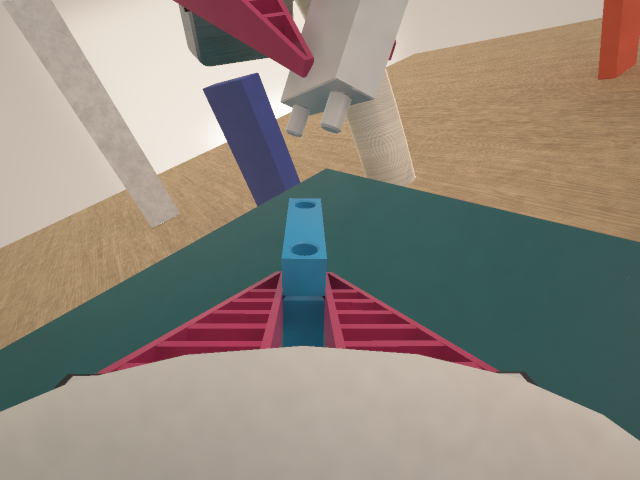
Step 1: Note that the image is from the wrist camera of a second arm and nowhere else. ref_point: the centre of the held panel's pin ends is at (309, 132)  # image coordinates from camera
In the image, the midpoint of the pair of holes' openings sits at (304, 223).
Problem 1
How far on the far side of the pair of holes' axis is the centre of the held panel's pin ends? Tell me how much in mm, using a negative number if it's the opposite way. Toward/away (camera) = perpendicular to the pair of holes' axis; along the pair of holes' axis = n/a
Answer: 19.2

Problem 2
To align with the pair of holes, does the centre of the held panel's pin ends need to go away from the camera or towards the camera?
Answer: Towards

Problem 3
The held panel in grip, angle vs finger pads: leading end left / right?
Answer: Left

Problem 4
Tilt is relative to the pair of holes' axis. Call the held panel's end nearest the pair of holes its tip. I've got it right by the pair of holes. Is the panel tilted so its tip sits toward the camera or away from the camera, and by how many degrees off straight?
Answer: Tip toward the camera, 20°

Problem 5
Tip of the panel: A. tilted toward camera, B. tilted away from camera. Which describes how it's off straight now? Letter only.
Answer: A

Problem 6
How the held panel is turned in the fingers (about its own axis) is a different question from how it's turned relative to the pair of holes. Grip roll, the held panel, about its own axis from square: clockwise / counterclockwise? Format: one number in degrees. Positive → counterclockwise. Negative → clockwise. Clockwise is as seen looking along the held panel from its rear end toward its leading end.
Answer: 1

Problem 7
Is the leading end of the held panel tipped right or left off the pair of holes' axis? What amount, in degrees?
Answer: 17° left

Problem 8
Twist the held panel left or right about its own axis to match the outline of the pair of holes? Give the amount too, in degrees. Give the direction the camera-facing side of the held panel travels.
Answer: 19° left

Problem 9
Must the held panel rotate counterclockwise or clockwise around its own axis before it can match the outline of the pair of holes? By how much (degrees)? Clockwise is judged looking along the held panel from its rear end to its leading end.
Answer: 19° clockwise

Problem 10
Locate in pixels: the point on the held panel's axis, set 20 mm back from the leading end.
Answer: (329, 69)

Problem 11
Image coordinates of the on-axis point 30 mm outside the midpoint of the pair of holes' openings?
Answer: (306, 115)

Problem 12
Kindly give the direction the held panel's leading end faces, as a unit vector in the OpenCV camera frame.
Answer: [-0.32, 0.94, 0.10]

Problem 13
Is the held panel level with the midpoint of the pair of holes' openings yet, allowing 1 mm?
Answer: No

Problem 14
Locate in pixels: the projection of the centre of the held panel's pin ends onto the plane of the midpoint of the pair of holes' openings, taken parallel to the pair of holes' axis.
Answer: (308, 200)

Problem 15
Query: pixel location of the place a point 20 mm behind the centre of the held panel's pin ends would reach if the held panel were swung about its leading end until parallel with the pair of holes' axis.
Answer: (310, 60)
